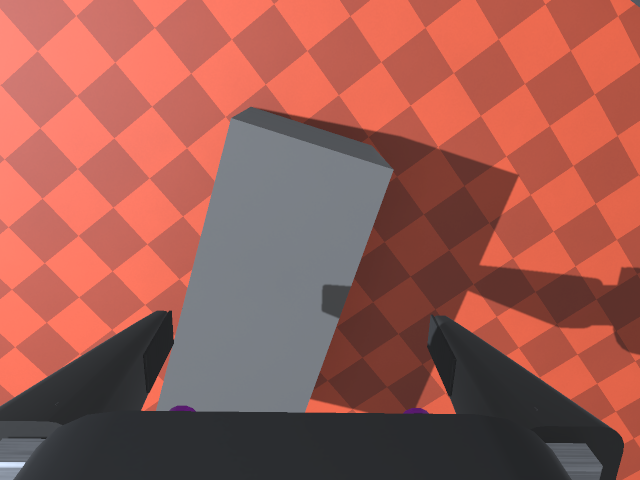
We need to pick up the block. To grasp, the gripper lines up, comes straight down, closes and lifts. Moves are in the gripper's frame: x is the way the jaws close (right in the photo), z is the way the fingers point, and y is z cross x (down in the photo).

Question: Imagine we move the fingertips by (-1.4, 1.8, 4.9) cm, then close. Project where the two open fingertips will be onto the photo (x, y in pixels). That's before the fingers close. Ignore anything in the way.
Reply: (172, 306) and (356, 309)

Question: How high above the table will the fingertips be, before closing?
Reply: 4.6 cm

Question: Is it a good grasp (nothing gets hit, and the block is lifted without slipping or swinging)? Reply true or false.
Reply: true
